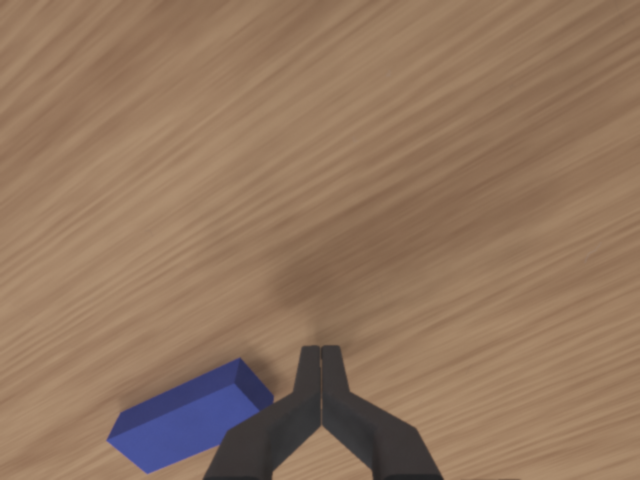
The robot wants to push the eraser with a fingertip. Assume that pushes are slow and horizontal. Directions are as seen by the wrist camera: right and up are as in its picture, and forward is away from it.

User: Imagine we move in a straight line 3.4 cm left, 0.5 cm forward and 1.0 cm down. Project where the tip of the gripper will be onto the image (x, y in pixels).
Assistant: [223, 388]

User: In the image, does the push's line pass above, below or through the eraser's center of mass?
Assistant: Above it

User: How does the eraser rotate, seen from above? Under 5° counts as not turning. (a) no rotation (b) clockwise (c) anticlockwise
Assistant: c

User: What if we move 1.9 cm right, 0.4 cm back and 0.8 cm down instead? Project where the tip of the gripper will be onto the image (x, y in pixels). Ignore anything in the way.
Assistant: [379, 393]

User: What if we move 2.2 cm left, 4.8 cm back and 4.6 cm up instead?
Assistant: [222, 220]

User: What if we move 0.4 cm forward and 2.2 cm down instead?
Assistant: [320, 424]

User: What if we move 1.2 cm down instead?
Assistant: [321, 400]

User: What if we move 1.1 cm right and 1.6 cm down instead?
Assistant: [352, 412]
